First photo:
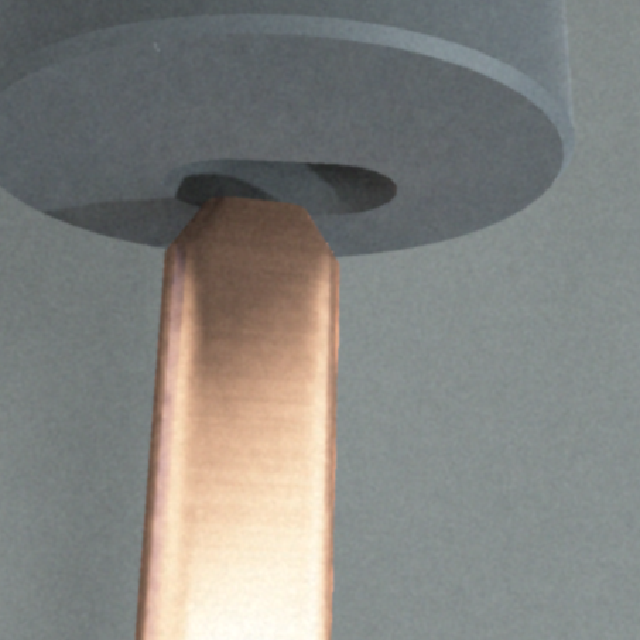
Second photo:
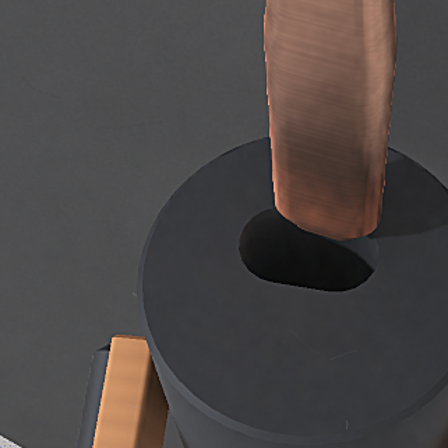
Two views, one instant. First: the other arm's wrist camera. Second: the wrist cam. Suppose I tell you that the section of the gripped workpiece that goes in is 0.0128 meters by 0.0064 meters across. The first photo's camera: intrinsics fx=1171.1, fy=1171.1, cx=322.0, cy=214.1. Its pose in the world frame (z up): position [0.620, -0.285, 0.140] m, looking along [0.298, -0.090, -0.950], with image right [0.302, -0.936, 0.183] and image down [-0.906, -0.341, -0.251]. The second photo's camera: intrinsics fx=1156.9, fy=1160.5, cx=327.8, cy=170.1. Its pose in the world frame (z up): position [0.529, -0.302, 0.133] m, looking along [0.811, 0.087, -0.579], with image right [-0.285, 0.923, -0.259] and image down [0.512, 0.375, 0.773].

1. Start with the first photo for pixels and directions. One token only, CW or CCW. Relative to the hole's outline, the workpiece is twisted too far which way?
CW

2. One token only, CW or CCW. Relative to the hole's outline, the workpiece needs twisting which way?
CCW

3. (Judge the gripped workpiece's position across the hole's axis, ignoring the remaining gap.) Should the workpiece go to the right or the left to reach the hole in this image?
The right

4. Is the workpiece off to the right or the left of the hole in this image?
The left

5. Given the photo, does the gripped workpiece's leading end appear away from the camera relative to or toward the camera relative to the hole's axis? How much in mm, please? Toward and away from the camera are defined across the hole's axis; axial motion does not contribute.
Away, 3.7 mm

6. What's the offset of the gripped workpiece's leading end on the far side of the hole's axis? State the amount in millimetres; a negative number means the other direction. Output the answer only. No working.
3.7

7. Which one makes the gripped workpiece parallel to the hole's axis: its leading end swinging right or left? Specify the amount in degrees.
Left, 1 deg
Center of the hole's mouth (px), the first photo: (280, 188)
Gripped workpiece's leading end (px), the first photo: (255, 208)
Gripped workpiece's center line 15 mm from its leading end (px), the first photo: (245, 410)
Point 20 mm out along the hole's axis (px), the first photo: (274, 474)
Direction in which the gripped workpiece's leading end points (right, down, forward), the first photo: [0.03, -0.94, 0.35]
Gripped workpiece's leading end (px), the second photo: (327, 222)
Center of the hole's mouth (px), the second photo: (308, 248)
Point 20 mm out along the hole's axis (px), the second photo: (304, 156)
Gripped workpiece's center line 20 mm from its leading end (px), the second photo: (328, 129)
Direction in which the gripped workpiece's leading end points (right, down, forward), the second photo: [-0.01, 0.52, 0.85]
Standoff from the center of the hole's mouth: 0.2 mm
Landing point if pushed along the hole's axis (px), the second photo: (327, 223)
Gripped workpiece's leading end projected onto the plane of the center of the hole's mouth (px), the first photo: (255, 205)

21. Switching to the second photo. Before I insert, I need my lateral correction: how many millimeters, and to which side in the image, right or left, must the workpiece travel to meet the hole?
2.3 mm, left

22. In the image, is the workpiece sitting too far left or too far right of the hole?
Right

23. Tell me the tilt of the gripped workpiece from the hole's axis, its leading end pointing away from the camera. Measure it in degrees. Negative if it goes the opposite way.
1
